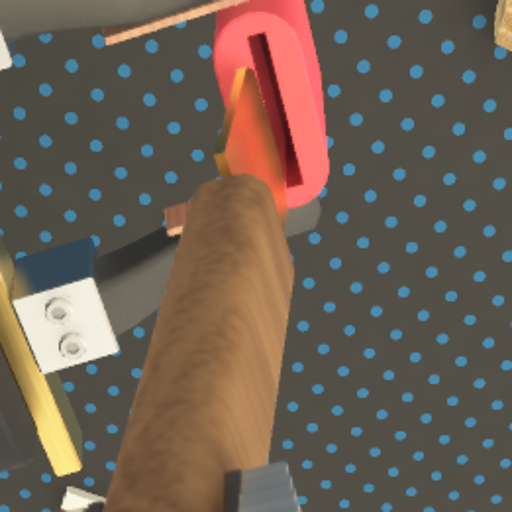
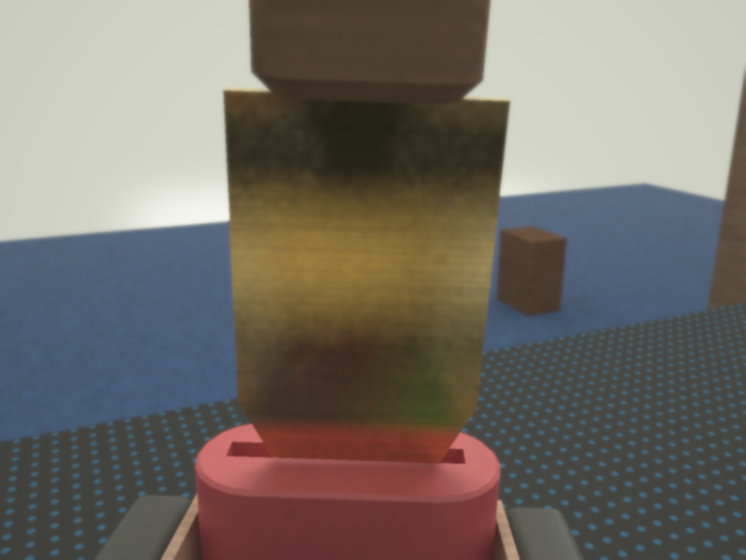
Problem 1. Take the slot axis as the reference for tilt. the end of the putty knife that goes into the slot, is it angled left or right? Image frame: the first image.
right
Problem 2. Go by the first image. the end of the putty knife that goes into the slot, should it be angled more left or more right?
left
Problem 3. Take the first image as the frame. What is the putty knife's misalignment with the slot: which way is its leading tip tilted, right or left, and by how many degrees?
Right, 5 degrees
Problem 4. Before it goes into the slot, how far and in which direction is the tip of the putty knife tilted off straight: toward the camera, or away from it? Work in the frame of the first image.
2° toward the camera
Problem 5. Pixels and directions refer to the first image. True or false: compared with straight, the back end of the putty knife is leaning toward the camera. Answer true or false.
false
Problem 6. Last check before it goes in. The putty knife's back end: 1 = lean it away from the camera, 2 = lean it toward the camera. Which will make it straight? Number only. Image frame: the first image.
2
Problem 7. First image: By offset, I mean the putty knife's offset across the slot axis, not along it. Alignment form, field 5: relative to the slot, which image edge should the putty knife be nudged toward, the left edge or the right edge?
Right edge
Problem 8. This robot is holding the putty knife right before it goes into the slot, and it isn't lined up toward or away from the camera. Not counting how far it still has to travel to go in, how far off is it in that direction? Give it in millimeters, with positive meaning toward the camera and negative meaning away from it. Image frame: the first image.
-1.7 mm
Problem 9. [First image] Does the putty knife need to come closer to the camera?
Yes.
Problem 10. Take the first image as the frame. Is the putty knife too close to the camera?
No.
